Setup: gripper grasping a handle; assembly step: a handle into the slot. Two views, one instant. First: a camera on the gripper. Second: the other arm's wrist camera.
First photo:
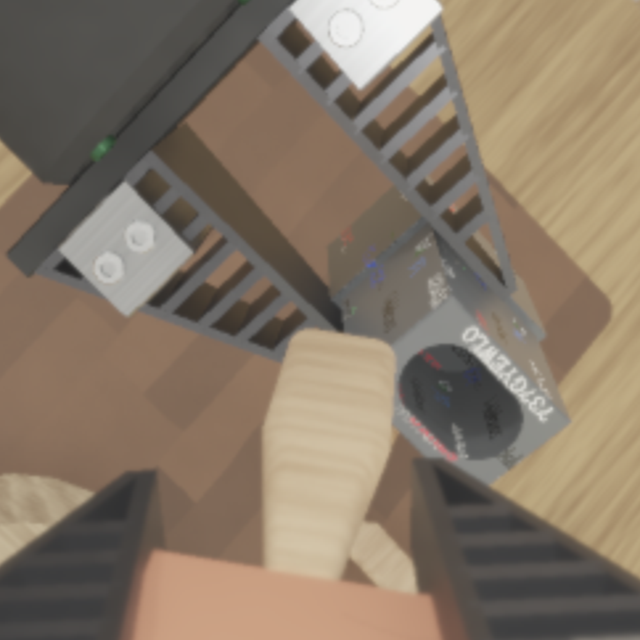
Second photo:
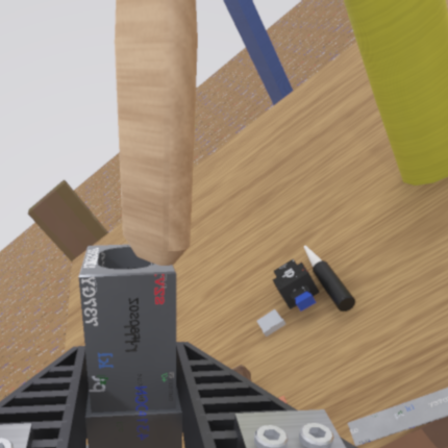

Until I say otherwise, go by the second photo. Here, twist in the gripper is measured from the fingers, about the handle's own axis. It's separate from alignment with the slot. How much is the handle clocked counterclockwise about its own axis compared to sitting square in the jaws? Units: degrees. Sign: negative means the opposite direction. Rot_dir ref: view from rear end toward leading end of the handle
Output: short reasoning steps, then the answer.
Across its leading end, its midline runs from [147, 260] to [163, 255]
Square in the fingers, that would run from [149, 261] to [161, 255]
So it's rolled about 10° clockwise
=> -10

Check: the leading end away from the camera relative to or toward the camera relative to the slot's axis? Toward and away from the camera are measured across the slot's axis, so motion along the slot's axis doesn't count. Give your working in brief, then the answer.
The second photo: leading end at [155, 258], slot at [126, 257]
The first photo: leading end at [343, 348], slot at [461, 403]
Let g be the gap along the axis, d the offset away from the second photo's camera, and s the offset to the right in the second photo
s ≈ 6.5 mm
In the second photo it looks -0.4 mm out along the axis: 0.97 g + 0.23 d - 0.01 s = -0.4
In the first photo it looks -13.1 mm out along the axis: 0.46 g + 0.8 d + 0.38 s = -13.1
Solving: g = 4.9 mm, d = -22.3 mm
=> Toward

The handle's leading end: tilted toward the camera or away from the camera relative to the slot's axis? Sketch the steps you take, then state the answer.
Leading end at [155, 258]
30 mm back along its center line: [154, 87]
If it were straight, that would be at [152, 88]
The difference has a component of 2.1 px toward the camera
At about 0.53 px/mm, that's 2.1 / 0.53 = 4.0 mm
Its rear end leans asin(4.0 / 30) = 8° that way, so its leading end points away from the camera
=> Away

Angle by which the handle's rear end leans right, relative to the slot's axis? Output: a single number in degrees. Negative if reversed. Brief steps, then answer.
Leading end at [155, 258]
30 mm back along its center line: [154, 87]
If it were straight, that would be at [152, 88]
The difference has a component of 1.2 px right
At about 5.77 px/mm, that's 1.2 / 5.77 = 0.2 mm
Its rear end leans asin(0.2 / 30) = 0° that way
=> 0

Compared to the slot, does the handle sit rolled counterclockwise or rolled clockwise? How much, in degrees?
38° counterclockwise
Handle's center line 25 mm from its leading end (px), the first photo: [332, 407]
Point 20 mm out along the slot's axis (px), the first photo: [476, 463]
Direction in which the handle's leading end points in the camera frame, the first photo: [0.09, -0.46, 0.88]
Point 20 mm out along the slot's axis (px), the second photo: [123, 171]
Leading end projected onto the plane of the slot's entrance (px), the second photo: [155, 281]
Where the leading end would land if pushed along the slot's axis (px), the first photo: [342, 335]

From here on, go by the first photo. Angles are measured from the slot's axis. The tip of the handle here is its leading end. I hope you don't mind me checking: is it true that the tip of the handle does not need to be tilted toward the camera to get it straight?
No

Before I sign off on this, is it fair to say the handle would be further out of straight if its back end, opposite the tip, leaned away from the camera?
No

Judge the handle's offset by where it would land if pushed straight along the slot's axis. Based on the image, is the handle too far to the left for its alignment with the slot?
Yes
